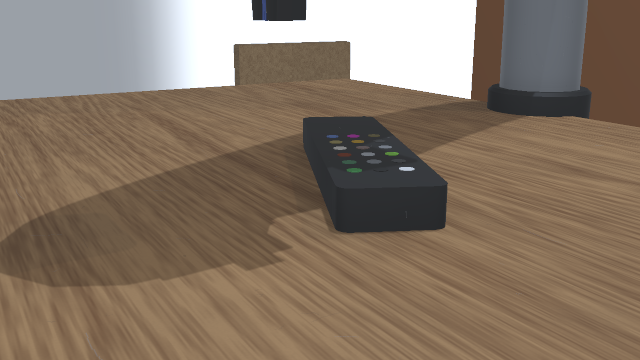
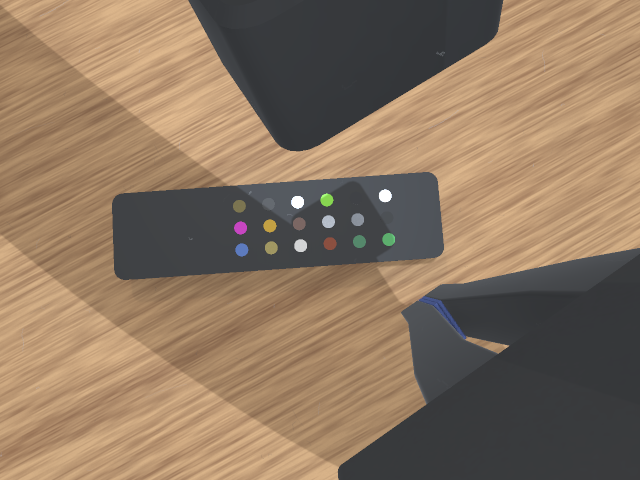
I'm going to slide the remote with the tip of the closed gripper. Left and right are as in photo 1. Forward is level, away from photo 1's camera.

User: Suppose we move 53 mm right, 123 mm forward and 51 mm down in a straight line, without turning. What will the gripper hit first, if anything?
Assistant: Nothing
